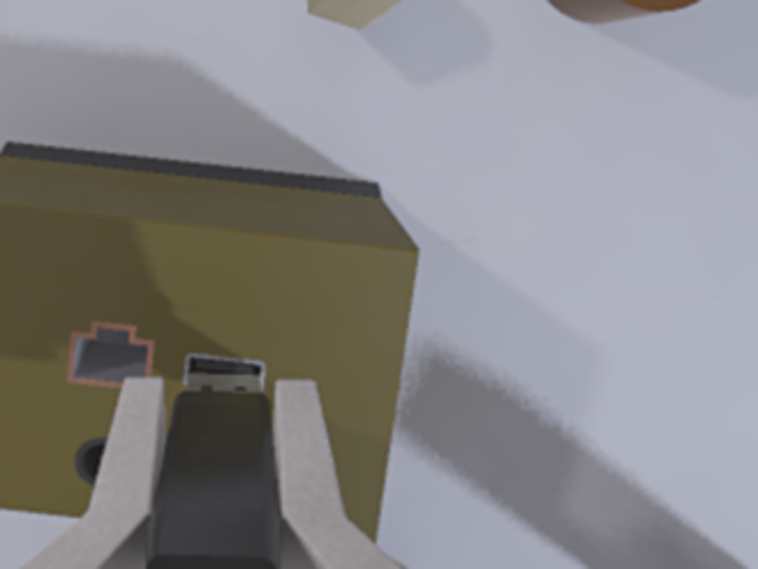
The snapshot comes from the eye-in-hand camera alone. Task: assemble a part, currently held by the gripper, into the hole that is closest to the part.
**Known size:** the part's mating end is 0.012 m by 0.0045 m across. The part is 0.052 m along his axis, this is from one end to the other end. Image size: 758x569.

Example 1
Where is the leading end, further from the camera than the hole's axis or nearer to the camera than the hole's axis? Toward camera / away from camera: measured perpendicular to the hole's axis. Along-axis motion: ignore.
Further
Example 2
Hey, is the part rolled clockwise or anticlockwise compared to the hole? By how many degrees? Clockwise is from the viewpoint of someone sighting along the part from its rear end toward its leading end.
Anticlockwise, 6°
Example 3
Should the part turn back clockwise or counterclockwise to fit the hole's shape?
clockwise
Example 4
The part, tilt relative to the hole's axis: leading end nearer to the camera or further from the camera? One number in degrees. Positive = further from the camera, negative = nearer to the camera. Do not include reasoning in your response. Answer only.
3
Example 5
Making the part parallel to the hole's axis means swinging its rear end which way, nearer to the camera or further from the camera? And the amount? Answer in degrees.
Further, 3°
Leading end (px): (224, 387)
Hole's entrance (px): (224, 374)
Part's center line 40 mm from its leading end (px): (215, 530)
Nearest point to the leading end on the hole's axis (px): (224, 381)
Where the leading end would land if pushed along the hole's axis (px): (224, 379)
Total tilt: 3°
